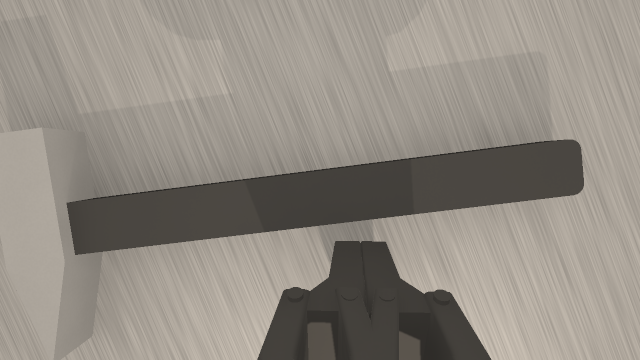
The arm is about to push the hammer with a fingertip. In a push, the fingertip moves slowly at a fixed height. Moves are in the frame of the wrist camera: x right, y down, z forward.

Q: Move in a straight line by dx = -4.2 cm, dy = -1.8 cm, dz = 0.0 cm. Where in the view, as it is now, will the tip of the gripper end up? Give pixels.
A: (244, 217)

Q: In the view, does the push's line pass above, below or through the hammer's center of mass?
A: Above it

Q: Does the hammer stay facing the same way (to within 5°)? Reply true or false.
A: false
